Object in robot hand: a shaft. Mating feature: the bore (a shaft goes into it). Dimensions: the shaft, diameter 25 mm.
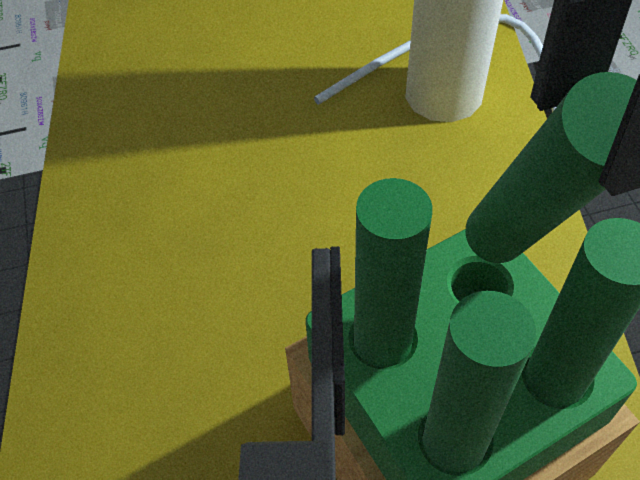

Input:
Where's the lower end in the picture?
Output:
[496, 232]
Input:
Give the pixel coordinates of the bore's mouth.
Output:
[480, 283]
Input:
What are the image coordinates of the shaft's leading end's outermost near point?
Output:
[486, 261]
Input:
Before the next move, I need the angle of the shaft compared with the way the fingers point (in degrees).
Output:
26°
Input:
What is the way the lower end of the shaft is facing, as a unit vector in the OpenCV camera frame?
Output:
[-0.02, 0.23, 0.97]
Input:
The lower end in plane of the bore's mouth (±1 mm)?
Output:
No
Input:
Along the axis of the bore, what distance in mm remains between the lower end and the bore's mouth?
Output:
44.2 mm
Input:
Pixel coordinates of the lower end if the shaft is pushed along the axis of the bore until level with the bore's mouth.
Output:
[480, 289]
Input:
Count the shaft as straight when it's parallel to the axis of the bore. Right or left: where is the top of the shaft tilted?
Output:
right
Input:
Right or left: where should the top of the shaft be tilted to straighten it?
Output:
left
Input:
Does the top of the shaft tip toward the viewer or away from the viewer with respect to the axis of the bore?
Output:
Toward
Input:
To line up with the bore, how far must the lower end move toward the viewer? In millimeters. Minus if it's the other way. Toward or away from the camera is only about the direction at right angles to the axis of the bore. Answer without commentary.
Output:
-3.2
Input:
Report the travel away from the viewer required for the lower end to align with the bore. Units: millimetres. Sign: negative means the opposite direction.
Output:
3.2
